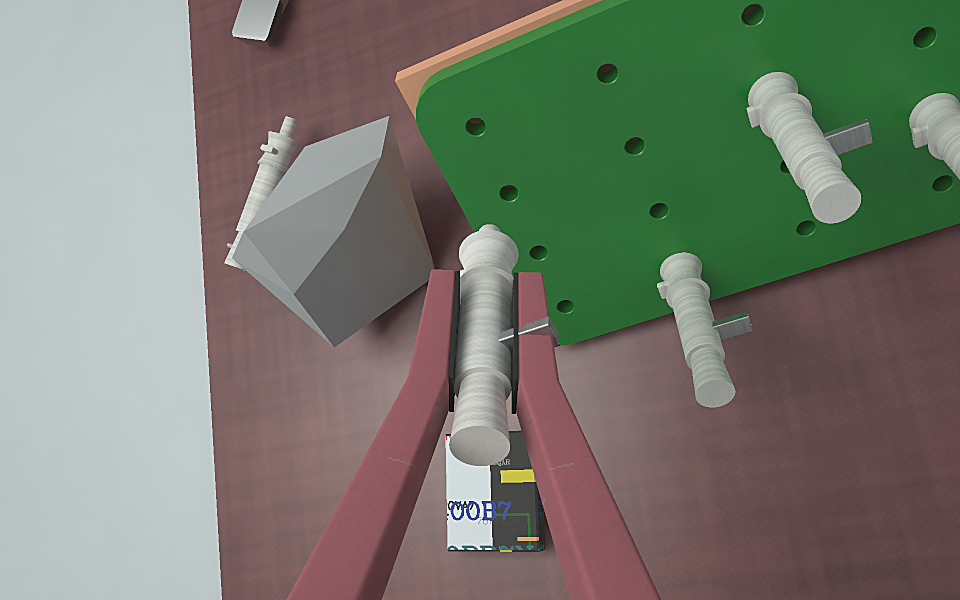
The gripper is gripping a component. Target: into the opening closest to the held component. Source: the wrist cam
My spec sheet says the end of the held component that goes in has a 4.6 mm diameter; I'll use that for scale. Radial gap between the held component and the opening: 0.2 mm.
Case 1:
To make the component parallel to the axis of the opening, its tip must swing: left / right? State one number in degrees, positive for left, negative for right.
1
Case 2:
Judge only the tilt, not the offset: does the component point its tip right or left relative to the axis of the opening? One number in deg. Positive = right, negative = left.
1
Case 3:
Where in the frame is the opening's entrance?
(475, 127)
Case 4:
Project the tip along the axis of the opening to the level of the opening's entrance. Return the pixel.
(492, 124)
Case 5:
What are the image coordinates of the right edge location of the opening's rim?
(485, 127)
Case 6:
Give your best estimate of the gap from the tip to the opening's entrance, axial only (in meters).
0.049 m
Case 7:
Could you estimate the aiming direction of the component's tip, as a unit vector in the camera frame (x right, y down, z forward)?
[0.04, -0.63, 0.77]
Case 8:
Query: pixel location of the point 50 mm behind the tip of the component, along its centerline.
(481, 412)
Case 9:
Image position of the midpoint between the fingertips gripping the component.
(486, 290)
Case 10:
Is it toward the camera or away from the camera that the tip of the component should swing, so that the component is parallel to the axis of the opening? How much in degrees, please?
Away, 1°
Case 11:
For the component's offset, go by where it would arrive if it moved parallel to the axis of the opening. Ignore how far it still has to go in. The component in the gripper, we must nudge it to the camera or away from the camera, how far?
Away from the camera, 1 mm.
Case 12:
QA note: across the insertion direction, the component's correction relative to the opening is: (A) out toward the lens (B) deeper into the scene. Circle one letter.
B
